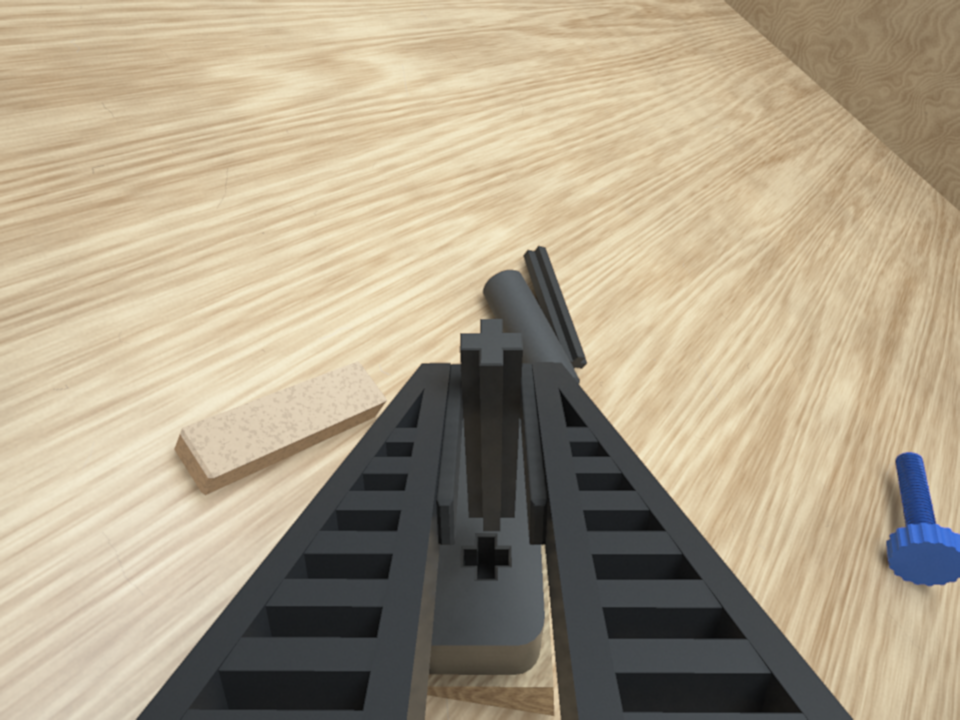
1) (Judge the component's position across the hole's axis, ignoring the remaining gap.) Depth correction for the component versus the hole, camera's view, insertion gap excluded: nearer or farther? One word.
nearer
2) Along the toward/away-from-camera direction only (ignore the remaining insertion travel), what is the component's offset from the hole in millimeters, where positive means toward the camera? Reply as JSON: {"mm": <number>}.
{"mm": -4}
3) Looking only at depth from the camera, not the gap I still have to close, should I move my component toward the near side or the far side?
Toward the near side.
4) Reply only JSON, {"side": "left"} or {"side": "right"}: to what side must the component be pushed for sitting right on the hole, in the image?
{"side": "left"}
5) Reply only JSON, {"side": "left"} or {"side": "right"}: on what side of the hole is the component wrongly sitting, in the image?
{"side": "right"}
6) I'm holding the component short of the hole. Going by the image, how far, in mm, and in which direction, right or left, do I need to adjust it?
1 mm, left
